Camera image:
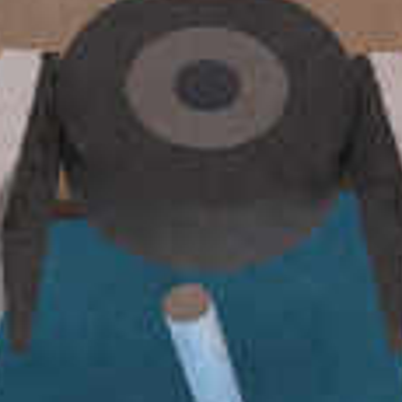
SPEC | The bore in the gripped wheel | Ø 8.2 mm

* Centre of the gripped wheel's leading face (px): (204, 156)

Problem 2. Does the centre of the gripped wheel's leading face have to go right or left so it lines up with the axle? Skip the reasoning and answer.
Left

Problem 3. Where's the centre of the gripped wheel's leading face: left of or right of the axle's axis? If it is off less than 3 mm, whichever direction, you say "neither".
Right

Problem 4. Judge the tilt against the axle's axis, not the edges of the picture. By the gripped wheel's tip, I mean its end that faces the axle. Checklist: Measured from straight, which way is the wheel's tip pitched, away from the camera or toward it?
The tip is pitched 7° away from the camera.

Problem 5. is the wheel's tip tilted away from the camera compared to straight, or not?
yes

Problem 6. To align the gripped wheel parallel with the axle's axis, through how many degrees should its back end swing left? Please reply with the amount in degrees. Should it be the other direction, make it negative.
10

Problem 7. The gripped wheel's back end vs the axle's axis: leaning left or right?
Right
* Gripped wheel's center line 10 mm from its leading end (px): (206, 105)
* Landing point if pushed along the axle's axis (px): (241, 297)
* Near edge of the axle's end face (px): (192, 322)
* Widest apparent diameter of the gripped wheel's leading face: 283 px
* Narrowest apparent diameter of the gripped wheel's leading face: 221 px
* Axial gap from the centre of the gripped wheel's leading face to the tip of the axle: 31 mm
